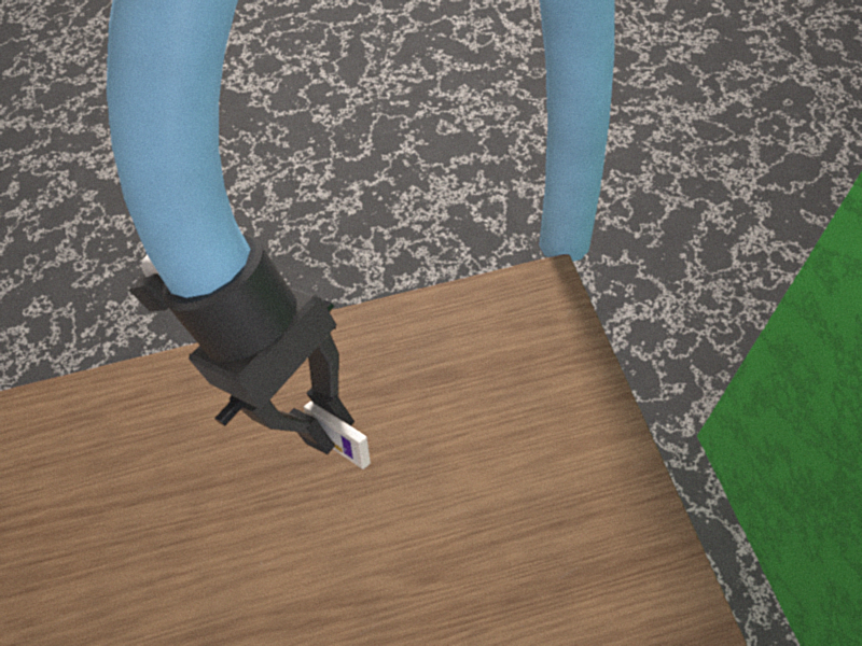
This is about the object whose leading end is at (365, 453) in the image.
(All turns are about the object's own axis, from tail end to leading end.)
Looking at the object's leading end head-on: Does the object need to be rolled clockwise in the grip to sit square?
no
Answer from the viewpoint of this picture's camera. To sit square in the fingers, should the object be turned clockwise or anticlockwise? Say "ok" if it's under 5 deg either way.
anticlockwise
